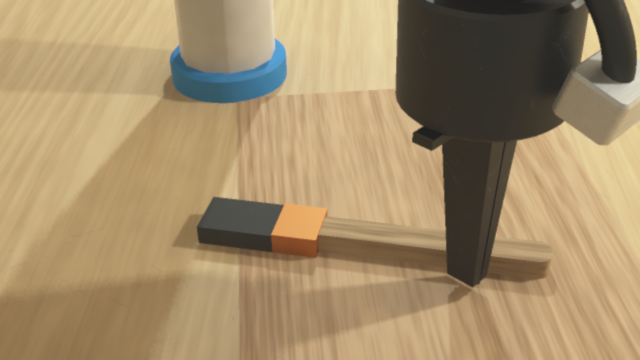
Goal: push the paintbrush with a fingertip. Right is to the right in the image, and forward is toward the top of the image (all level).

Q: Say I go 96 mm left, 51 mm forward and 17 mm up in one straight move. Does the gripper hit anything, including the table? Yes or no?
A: Yes
